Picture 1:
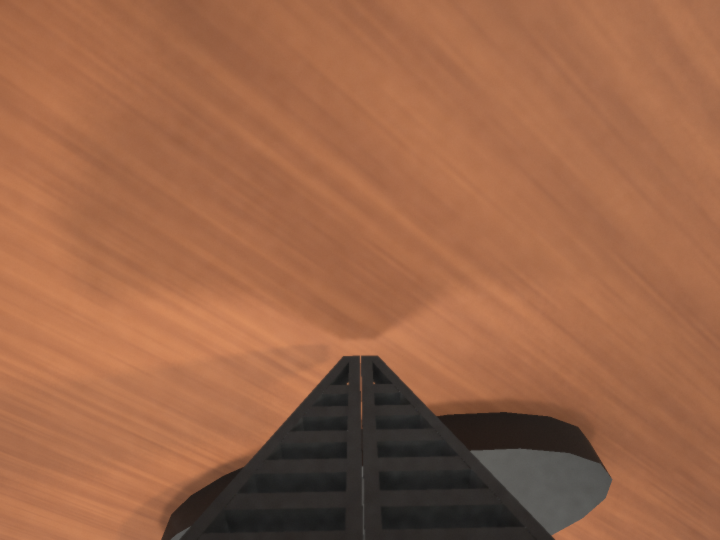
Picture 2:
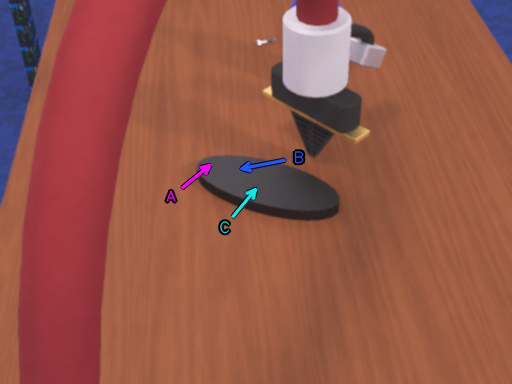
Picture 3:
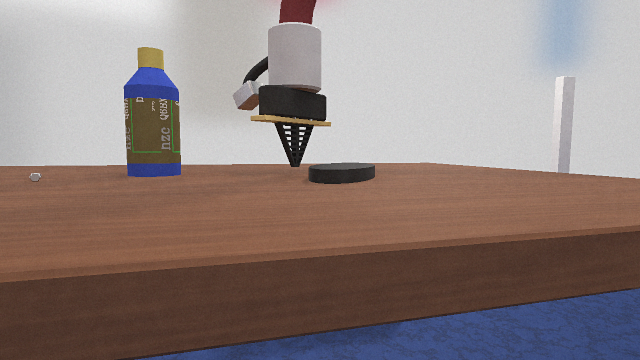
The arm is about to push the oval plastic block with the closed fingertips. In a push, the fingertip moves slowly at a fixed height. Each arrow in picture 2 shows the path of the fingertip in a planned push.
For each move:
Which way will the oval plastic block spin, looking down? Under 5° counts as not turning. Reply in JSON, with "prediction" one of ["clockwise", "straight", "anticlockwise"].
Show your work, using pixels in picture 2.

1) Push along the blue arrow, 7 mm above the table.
Center of mass: (266, 186)
Path: (284, 160) to (242, 168)
Looking along the push, its line passes 38 mm right of the center of mass.
Pushing on the right turns it counterclockwise.
Answer: {"prediction": "anticlockwise"}
